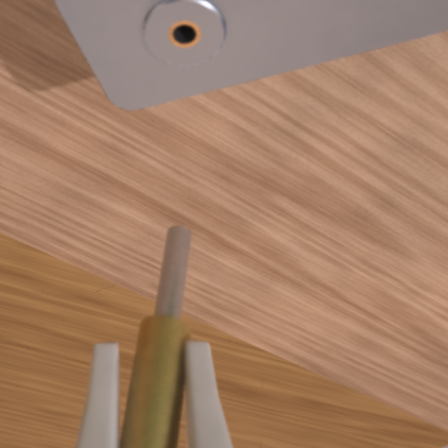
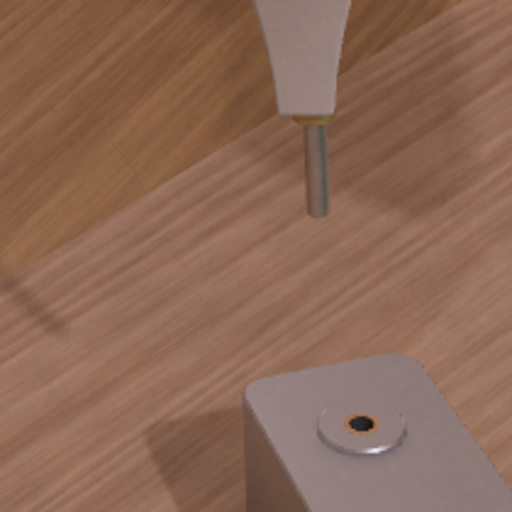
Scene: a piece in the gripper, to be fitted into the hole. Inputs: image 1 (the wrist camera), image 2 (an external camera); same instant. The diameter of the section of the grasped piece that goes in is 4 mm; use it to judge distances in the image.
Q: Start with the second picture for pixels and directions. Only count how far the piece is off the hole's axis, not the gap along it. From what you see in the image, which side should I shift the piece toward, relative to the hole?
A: The right
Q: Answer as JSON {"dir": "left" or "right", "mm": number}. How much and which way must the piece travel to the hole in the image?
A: {"dir": "right", "mm": 6.8}
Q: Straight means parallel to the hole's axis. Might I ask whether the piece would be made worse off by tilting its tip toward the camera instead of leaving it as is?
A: Yes
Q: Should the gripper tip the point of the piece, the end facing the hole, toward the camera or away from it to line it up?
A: Away from it
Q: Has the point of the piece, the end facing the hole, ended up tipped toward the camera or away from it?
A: Toward the camera
